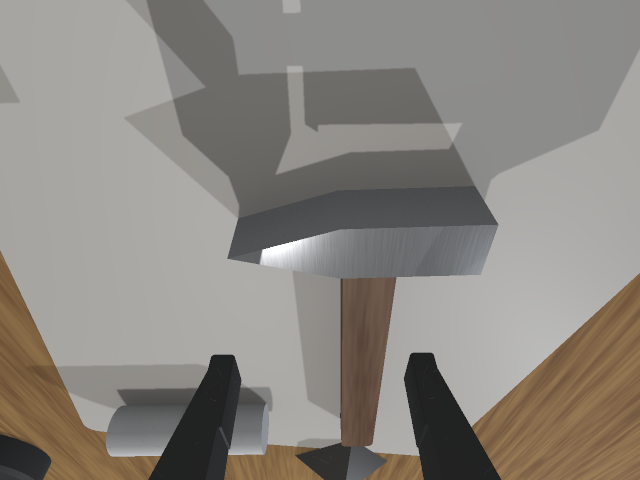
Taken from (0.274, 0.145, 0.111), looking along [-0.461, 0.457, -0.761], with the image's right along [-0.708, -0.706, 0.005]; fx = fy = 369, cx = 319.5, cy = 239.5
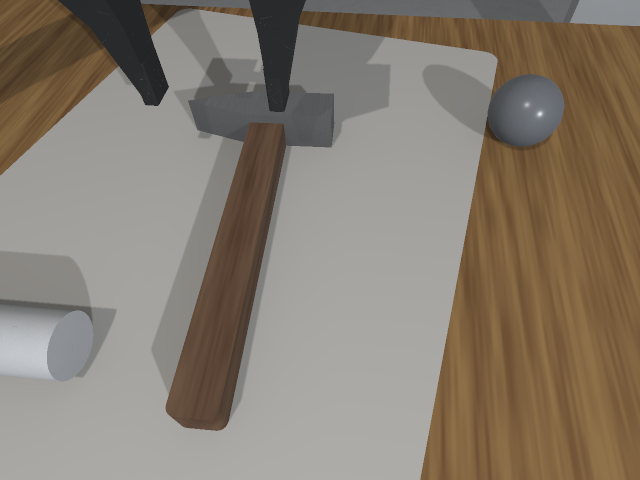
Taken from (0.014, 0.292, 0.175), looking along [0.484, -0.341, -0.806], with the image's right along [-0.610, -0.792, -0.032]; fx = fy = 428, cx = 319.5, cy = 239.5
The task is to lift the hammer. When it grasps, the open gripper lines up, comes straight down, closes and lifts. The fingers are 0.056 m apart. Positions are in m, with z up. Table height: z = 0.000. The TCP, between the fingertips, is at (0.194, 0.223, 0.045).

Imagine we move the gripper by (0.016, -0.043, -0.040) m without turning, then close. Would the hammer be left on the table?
Yes.

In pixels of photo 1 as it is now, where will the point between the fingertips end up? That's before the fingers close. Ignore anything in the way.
(376, 194)

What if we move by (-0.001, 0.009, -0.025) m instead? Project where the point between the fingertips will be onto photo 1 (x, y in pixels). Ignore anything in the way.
(307, 318)

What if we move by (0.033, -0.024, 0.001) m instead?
(297, 287)

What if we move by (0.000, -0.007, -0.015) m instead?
(336, 319)
